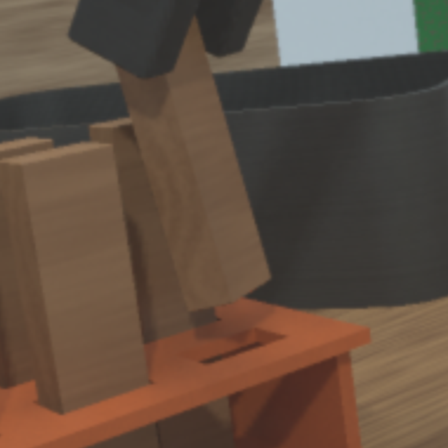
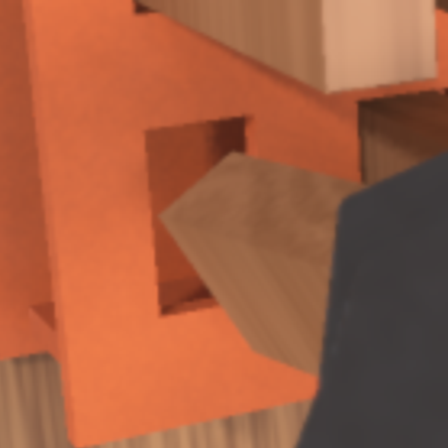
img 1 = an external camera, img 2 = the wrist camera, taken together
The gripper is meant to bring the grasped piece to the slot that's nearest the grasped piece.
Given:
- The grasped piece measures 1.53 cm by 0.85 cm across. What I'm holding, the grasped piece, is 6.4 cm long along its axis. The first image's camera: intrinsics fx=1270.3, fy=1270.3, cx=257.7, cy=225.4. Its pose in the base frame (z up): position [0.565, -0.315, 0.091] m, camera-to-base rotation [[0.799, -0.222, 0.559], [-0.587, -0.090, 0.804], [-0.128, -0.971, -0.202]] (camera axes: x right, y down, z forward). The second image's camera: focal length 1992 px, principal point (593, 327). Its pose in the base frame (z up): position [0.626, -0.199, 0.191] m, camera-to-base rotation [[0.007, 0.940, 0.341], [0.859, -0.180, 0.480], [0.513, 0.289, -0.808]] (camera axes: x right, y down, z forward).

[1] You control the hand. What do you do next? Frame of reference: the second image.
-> Swing the grasped piece's tail end 9° to the left and 4° toward the bottom of the picture, pivoting on its tip. Turn it 29° clockwise, as seen from its tail end. Move the grasped piece 1 mm toward the top of the picture. Then slide it straight in.
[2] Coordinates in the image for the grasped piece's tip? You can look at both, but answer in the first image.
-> (230, 295)
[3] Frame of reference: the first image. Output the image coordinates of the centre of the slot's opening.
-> (232, 345)
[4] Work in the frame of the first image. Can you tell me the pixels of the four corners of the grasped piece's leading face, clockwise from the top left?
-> (188, 312), (228, 287), (271, 278), (232, 303)
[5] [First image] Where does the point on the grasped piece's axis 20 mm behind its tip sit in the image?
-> (197, 180)
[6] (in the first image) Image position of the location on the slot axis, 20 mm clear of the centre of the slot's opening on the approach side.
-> (215, 230)
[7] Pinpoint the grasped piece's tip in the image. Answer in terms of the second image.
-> (241, 252)
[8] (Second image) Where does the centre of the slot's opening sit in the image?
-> (207, 216)
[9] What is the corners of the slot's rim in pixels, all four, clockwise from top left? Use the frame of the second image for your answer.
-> (143, 129), (255, 114), (267, 297), (159, 317)
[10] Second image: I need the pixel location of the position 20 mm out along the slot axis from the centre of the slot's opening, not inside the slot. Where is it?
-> (296, 277)
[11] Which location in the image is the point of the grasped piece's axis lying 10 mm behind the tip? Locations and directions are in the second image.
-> (304, 273)
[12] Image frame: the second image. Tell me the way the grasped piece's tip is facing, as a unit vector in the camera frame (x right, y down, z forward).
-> [-0.64, -0.19, 0.75]
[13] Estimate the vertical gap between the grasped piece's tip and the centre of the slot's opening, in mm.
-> 9
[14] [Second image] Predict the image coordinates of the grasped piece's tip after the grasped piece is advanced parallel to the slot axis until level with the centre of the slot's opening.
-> (205, 227)
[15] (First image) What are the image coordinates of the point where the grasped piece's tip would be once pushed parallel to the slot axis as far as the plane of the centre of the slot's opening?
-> (237, 344)
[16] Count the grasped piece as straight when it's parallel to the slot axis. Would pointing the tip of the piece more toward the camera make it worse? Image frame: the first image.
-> Yes
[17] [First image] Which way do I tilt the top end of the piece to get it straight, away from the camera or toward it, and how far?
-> Toward the camera, 5 degrees
